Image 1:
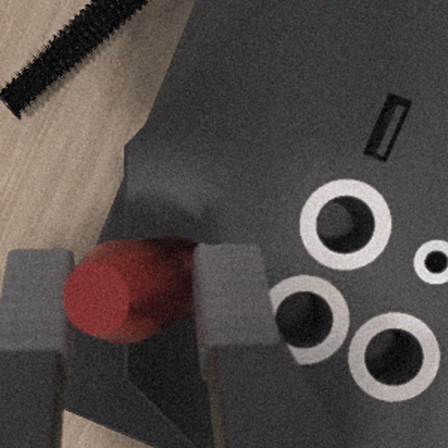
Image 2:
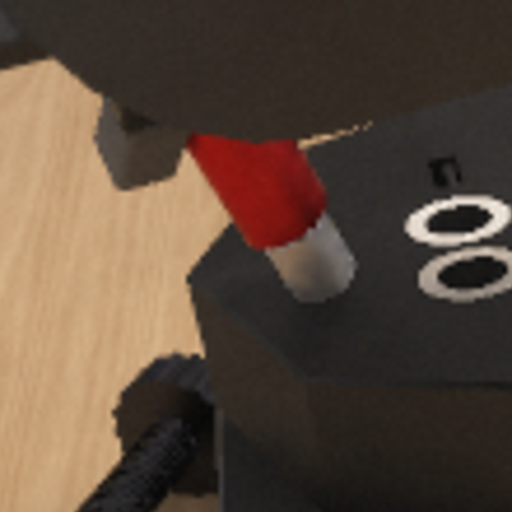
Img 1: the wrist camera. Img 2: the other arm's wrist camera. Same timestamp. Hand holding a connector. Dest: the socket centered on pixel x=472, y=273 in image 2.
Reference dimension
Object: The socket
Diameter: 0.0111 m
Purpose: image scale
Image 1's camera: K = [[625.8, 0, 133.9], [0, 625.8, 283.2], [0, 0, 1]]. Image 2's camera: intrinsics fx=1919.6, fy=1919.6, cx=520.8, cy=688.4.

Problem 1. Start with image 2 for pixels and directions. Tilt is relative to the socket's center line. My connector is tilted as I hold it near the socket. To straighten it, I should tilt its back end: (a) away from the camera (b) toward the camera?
a
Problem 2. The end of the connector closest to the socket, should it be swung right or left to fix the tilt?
It should be swung left.
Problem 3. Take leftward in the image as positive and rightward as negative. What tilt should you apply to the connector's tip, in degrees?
17.0°
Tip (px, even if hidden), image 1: (199, 271)
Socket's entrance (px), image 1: (303, 319)
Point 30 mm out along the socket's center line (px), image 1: (350, 342)
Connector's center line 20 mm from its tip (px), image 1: (163, 280)
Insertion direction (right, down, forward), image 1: [0.05, -0.05, 1.00]
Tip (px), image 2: (328, 285)
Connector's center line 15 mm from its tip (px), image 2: (282, 210)
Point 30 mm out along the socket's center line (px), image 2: (445, 81)
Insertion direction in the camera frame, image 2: [0.12, 0.78, 0.62]
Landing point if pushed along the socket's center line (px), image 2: (330, 294)
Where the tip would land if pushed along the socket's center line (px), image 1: (199, 270)
